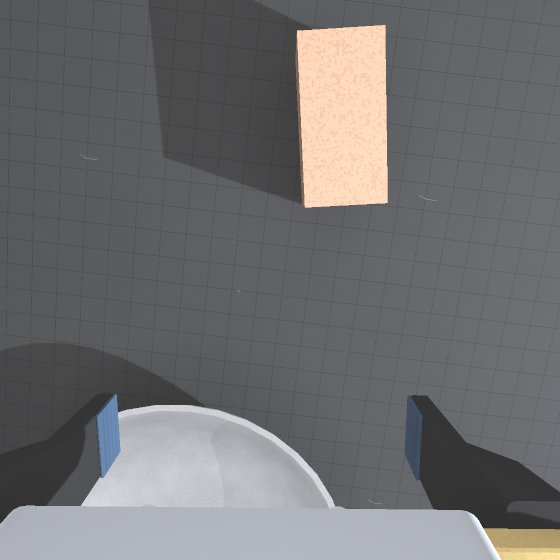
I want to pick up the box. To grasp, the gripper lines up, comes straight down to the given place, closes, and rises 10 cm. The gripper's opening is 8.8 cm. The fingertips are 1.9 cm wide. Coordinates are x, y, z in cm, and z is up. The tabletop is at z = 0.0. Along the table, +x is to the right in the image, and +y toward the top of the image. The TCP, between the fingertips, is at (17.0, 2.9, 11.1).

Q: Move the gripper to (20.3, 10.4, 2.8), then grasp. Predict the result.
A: It's held firmly, and lifts cleanly.

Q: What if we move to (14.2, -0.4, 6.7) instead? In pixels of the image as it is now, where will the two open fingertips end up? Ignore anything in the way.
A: (92, 448) and (307, 449)

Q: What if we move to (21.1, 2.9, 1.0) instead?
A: (267, 330) and (440, 330)
